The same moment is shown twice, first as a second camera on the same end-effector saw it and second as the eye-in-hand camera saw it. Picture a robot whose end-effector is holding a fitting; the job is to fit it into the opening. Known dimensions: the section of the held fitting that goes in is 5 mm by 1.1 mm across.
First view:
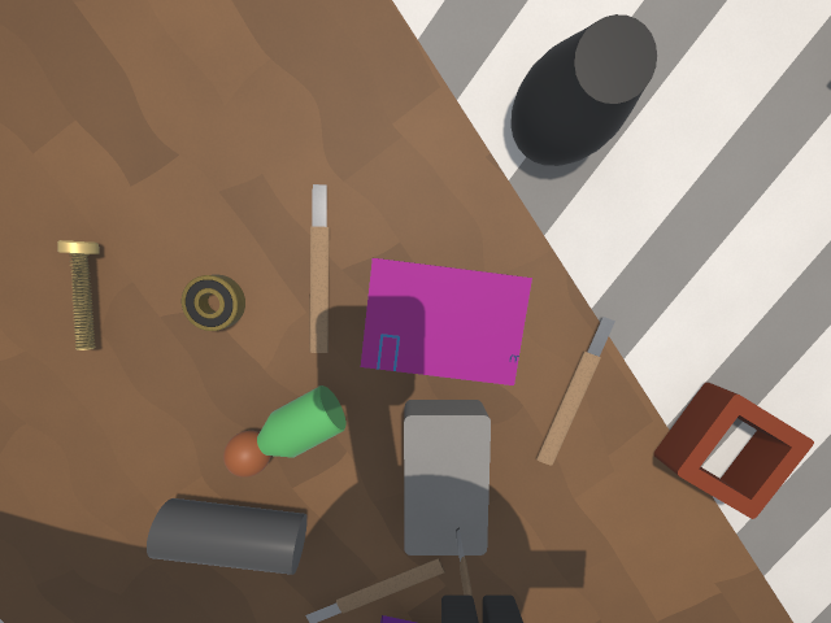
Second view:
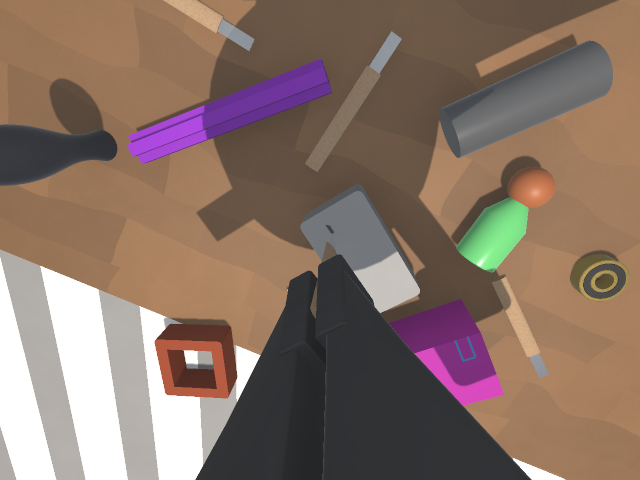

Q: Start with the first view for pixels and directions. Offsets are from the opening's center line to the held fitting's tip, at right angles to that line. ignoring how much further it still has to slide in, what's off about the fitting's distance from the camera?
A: it's too close
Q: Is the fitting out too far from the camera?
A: No
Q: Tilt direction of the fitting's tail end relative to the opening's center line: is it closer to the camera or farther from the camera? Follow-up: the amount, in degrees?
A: 0.0 degrees
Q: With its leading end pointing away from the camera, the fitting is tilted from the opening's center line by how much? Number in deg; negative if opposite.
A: 0.0
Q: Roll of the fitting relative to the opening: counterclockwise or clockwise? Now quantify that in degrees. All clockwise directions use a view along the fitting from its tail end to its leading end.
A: 0.0 degrees
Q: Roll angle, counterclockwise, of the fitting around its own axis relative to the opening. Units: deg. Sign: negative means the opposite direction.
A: 0.0
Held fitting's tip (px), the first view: x=457, y=535
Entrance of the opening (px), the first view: x=457, y=534
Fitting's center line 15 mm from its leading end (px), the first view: x=463, y=567
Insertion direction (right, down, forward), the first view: [0.00, -0.15, 0.99]
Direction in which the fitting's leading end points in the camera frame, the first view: [0.00, -0.15, 0.99]
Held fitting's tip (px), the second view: x=334, y=237
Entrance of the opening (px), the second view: x=330, y=229
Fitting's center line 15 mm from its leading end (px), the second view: x=331, y=249
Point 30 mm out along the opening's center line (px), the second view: x=324, y=255
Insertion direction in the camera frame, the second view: [0.10, -0.33, 0.94]
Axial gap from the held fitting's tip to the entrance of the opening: 4.3 mm
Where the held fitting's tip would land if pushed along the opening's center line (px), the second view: x=334, y=234
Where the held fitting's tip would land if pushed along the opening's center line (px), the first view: x=456, y=527
